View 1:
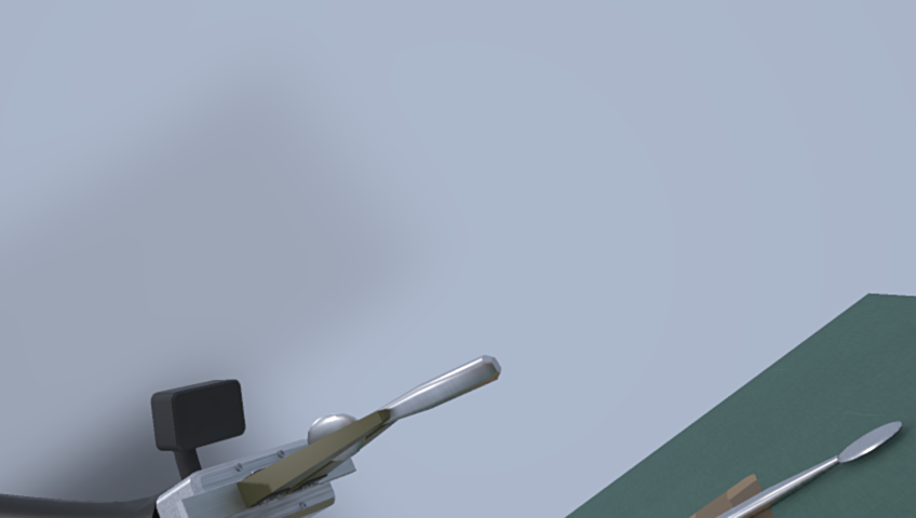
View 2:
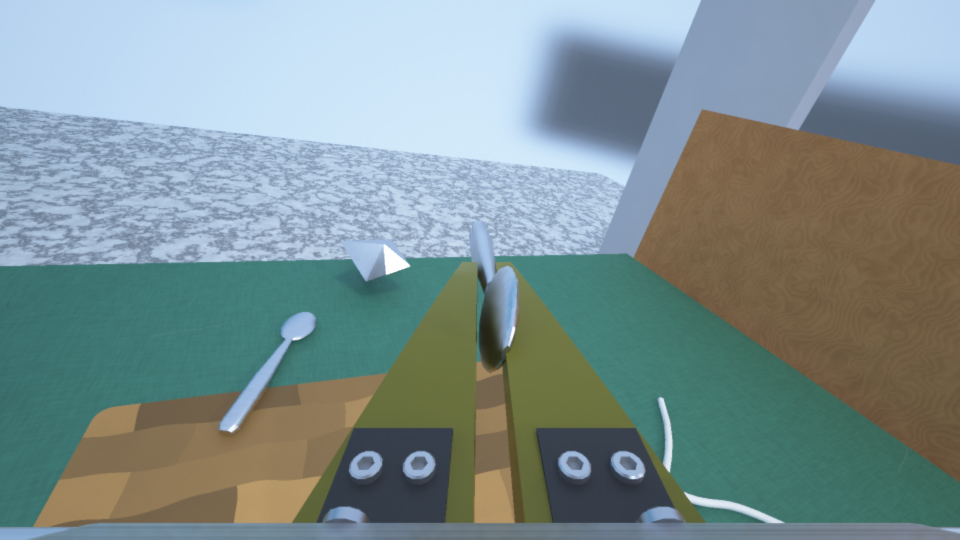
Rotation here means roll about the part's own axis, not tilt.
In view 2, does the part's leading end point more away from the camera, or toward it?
Away

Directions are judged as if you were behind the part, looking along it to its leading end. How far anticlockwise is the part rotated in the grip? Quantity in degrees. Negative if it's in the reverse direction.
-19

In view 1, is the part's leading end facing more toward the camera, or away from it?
Toward
